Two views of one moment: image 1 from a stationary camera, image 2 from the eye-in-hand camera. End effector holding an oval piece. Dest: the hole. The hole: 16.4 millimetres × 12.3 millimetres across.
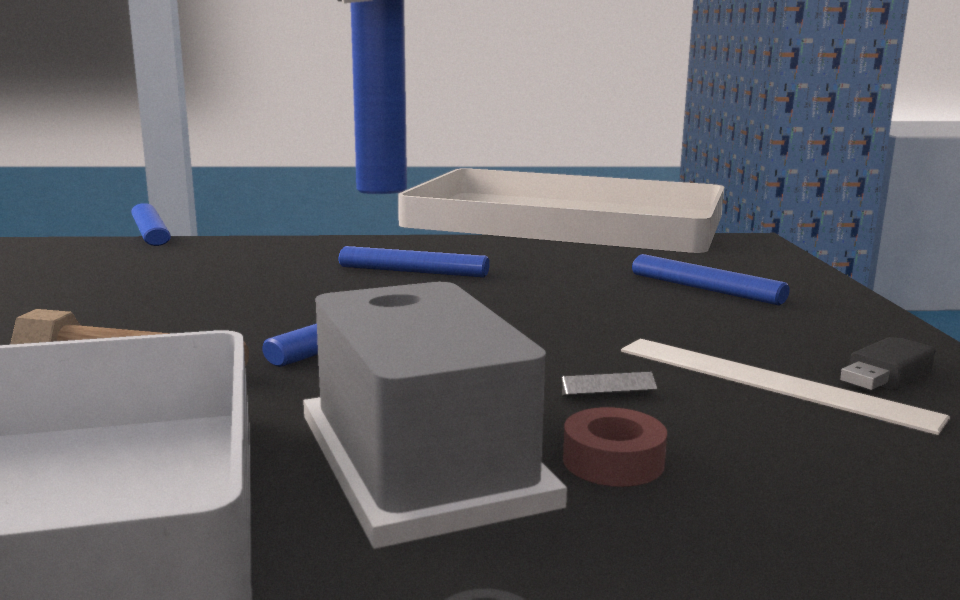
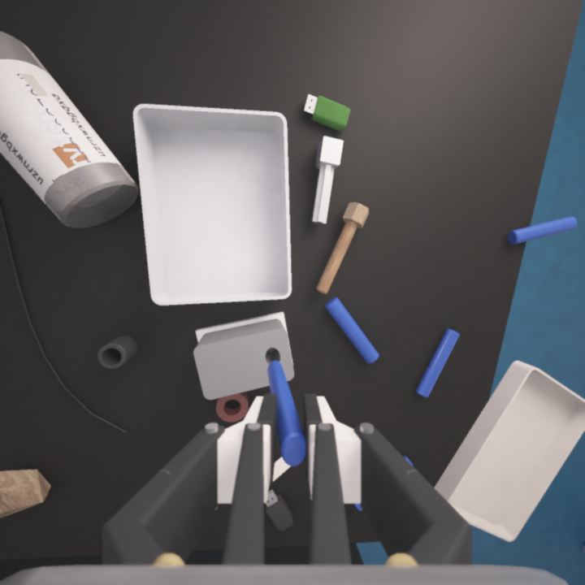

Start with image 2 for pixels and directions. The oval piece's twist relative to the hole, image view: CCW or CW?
CW
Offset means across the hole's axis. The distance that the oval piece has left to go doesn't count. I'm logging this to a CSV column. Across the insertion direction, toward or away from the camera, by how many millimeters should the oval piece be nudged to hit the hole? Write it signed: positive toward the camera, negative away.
-3.7
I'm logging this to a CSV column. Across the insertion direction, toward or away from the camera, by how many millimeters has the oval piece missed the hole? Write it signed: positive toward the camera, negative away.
3.7
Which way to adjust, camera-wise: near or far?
Far.
